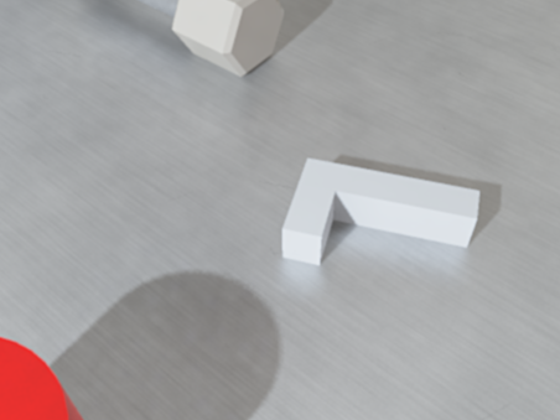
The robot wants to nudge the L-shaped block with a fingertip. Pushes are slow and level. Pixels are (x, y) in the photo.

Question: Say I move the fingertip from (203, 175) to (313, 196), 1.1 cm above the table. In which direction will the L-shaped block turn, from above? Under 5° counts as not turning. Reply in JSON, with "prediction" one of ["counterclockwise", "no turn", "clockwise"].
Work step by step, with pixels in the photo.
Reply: In the photo, it goes mostly right.
The center of mass is at (366, 207).
The push's line passes through the center of mass.
Pushing right, through the center of mass, slides it with almost no turn.
Answer: {"prediction": "no turn"}
